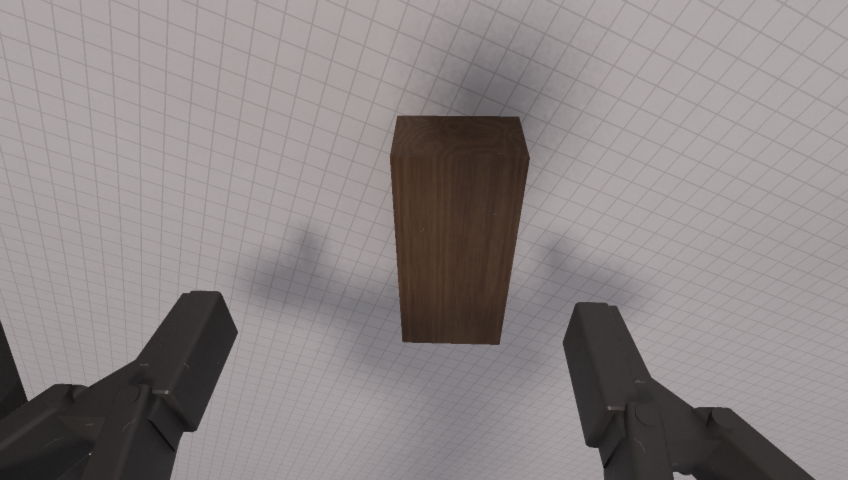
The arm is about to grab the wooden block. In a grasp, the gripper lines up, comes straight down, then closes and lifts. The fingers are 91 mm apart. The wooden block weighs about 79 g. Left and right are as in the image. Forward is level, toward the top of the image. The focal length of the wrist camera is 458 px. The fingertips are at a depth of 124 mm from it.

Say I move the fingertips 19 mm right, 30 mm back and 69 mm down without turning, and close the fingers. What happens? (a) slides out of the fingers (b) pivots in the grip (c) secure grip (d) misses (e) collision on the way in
c

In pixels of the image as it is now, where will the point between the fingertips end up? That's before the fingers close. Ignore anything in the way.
(457, 236)

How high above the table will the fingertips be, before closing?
11 mm
